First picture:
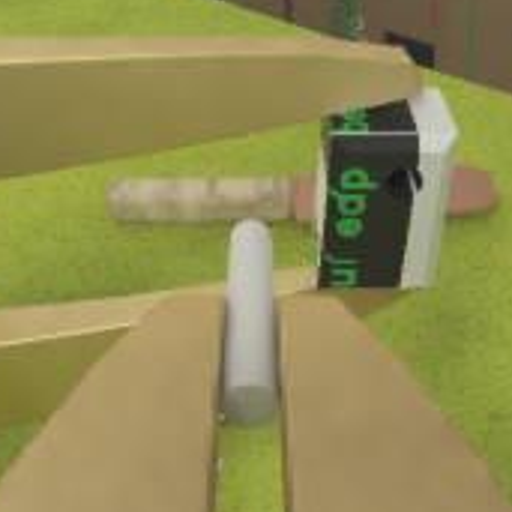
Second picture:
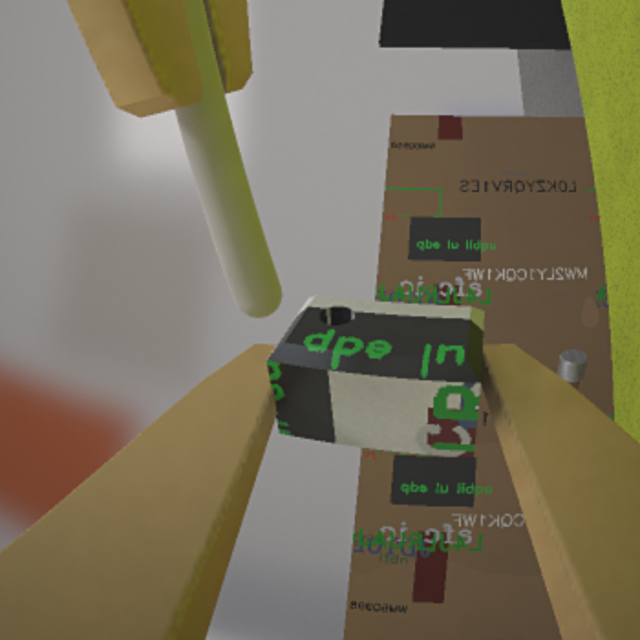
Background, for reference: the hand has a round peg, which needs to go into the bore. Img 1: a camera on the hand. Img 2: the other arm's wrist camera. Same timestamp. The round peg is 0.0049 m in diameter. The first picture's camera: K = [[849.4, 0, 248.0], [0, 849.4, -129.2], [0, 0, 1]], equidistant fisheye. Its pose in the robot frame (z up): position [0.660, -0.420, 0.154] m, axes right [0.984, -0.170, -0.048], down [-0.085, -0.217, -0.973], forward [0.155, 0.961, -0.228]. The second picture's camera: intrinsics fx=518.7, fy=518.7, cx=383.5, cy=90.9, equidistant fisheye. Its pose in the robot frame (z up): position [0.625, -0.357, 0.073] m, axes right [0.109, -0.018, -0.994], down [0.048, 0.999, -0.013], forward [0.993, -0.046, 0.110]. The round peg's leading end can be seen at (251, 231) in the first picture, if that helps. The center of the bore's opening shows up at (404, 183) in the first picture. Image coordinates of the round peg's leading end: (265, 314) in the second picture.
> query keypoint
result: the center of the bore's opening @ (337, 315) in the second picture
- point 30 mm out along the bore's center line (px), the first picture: (445, 329)
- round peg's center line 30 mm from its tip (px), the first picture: (250, 363)
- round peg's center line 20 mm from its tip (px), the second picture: (204, 119)
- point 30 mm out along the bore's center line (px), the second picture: (324, 107)
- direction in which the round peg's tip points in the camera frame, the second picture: [0.23, 0.97, 0.09]
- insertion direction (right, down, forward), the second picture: [0.03, 0.99, 0.13]
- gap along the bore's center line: 12.6 mm
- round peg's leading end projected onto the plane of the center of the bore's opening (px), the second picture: (279, 407)
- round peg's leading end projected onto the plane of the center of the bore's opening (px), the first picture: (251, 177)
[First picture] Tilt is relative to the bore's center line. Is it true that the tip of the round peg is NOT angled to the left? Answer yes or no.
no
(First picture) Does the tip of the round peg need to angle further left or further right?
Further right
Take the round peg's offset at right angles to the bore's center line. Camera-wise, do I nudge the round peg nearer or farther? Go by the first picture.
farther
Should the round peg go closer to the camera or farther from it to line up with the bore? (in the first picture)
Farther
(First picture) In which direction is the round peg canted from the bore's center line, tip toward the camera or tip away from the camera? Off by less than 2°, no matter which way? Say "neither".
away
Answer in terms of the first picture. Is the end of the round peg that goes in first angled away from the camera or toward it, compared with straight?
away
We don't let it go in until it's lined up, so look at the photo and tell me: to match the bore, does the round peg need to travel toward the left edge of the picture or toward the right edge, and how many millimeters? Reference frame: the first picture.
Toward the right edge, 20.2 mm
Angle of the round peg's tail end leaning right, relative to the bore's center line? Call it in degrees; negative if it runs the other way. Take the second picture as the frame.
-11
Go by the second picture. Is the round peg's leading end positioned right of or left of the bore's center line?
left
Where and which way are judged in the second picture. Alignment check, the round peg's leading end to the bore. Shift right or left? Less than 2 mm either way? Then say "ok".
right
